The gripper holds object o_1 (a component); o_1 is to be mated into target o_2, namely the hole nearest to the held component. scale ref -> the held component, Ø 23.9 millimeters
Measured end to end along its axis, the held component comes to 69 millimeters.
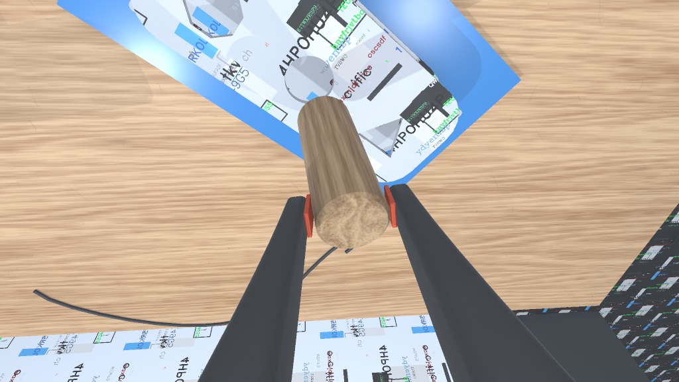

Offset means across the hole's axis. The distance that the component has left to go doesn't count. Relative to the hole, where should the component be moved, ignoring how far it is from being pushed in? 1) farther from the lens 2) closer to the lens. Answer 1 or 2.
2
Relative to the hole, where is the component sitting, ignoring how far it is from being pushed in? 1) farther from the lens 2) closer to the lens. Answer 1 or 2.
1
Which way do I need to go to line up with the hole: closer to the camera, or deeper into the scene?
Closer to the camera.
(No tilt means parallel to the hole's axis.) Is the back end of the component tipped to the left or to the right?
right
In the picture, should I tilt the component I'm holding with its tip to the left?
No
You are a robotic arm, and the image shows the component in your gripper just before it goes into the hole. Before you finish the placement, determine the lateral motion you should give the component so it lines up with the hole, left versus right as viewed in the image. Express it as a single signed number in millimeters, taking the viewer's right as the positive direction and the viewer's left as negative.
-5 mm
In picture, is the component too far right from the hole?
Yes
